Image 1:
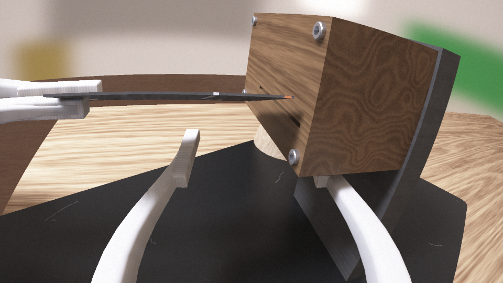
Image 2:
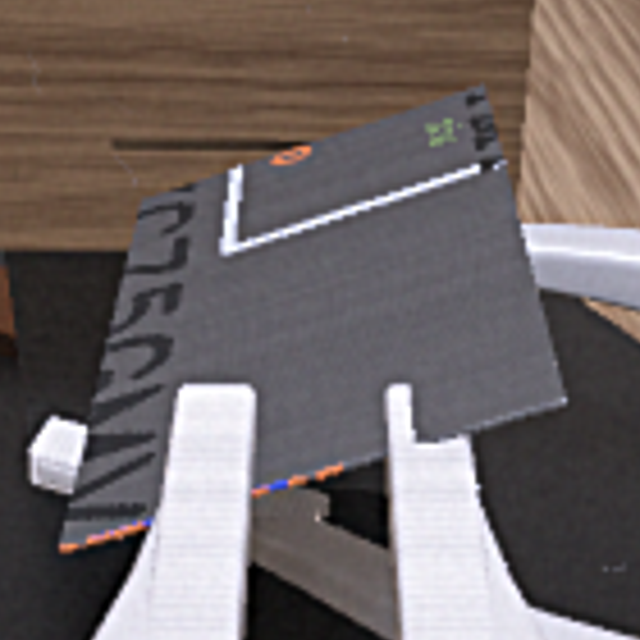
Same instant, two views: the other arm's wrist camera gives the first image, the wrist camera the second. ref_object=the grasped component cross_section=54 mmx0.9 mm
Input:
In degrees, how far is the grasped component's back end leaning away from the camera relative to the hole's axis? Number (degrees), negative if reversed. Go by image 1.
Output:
-1
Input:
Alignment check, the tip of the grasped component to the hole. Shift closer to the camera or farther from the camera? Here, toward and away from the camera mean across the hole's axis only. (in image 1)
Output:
Farther
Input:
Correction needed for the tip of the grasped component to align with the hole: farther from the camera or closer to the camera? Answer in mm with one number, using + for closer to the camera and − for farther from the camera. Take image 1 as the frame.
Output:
-3.5
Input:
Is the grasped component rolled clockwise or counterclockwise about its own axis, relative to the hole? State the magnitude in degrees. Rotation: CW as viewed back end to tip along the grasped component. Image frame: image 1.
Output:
20° counterclockwise
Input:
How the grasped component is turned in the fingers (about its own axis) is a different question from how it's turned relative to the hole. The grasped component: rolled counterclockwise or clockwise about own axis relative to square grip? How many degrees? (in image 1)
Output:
20° counterclockwise
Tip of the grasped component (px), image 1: [267, 99]
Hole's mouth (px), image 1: [276, 102]
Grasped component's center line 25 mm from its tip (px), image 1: [211, 97]
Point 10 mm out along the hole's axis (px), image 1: [255, 101]
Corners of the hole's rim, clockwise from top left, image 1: [260, 85], [299, 123], [299, 127], [259, 88]
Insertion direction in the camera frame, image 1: [0.96, 0.00, 0.28]
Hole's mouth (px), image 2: [291, 146]
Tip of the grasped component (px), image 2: [310, 145]
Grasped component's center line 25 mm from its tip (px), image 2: [309, 218]
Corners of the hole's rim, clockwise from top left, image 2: [115, 139], [468, 142], [468, 153], [116, 150]
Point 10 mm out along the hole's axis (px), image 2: [289, 172]
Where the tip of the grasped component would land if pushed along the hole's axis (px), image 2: [311, 131]
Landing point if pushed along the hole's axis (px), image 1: [279, 99]
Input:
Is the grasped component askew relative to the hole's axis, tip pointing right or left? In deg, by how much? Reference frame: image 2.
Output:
1° left
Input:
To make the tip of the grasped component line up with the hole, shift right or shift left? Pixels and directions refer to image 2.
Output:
Left
